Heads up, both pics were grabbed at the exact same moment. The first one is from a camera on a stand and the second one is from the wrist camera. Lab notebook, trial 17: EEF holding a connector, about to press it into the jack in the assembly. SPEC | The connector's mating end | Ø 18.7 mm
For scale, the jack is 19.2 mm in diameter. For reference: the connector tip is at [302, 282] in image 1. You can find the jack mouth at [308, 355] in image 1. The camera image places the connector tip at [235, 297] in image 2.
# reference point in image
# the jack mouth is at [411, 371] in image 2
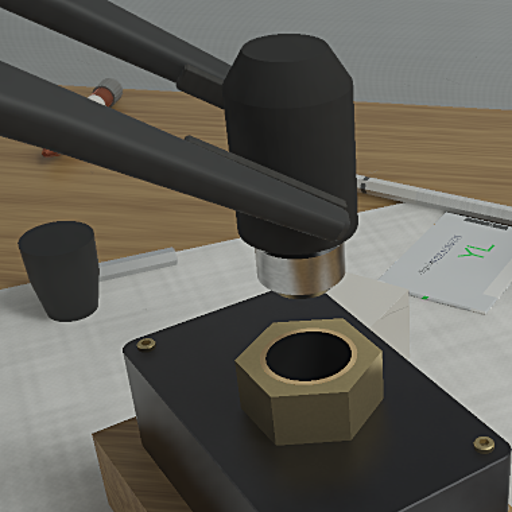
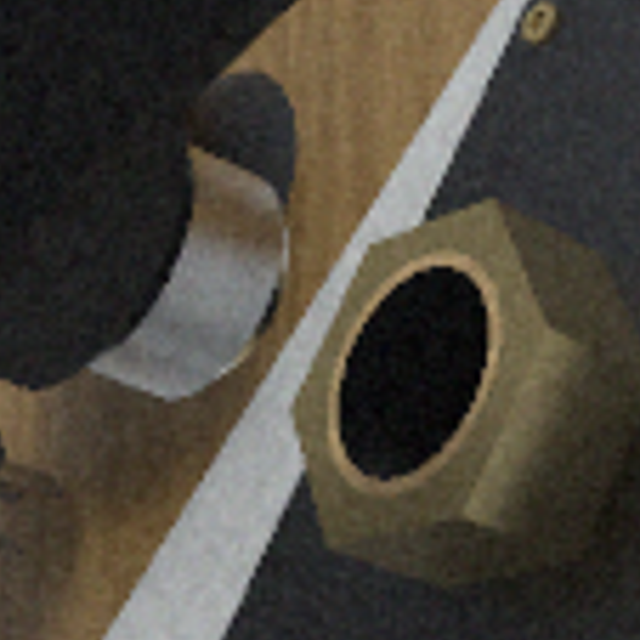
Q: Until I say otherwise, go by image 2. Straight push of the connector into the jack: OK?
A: Yes. It's lined up and straight, so slide it straight in.
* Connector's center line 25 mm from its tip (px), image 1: [294, 175]
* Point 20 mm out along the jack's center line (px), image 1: [302, 279]
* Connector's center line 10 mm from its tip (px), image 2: [131, 252]
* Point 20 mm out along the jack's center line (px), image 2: [225, 291]
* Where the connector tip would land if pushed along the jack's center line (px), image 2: [411, 372]
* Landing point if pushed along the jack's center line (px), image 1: [308, 355]
